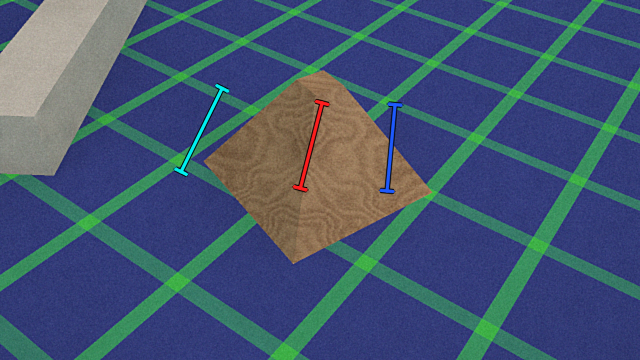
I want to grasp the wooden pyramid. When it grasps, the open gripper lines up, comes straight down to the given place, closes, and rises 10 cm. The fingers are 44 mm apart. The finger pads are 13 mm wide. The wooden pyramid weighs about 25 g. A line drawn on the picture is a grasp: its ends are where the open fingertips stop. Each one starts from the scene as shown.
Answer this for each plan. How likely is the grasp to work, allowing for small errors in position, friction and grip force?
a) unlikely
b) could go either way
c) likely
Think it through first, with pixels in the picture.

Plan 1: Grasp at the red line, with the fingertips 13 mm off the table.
Open fingertips: [300, 188] and [322, 102]
Way in: a finger hits the wooden pyramid at [304, 178].
Answer: a

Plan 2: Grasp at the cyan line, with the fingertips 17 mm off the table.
Open fingertips: [181, 171] and [222, 88]
Way in: clear.
Between the pads: nothing. They close 6 mm to the side of it.
Answer: a
